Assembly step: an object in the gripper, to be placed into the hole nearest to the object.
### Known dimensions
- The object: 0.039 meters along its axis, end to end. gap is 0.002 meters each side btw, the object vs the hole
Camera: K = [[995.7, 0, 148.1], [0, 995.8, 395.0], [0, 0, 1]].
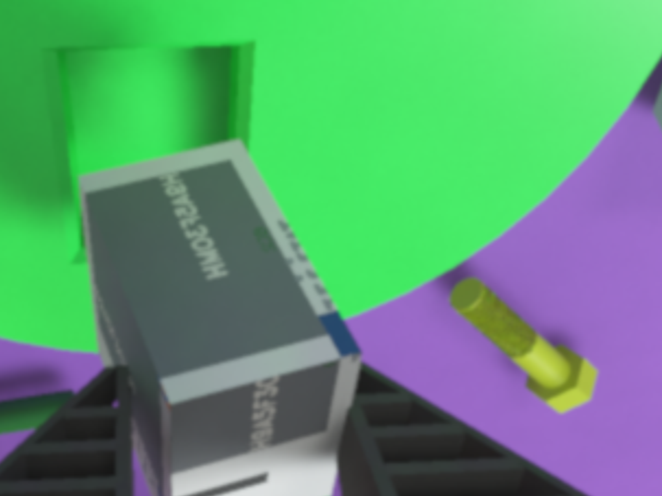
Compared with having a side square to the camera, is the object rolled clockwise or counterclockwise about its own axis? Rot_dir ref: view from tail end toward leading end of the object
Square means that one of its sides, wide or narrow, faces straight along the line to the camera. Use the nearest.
Clockwise
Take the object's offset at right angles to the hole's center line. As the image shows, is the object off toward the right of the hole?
Yes
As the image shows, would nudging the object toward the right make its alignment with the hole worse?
Yes
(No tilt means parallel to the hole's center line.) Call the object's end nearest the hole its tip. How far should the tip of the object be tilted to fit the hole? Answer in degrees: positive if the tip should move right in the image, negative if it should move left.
+16.2°
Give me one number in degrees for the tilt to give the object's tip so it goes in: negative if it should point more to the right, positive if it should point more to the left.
-16.2°
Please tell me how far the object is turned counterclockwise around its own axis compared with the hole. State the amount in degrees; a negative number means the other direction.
0.0
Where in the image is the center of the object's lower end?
[162, 252]
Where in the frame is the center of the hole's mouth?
[152, 164]
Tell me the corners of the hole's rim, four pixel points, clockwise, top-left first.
[56, 59], [241, 52], [231, 250], [79, 255]
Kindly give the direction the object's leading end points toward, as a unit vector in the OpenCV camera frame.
[-0.30, -0.76, 0.58]
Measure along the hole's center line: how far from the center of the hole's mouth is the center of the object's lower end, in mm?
19.9 mm
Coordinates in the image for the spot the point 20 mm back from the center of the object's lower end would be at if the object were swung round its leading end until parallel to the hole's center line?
[166, 357]
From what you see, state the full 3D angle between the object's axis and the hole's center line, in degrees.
16.2°
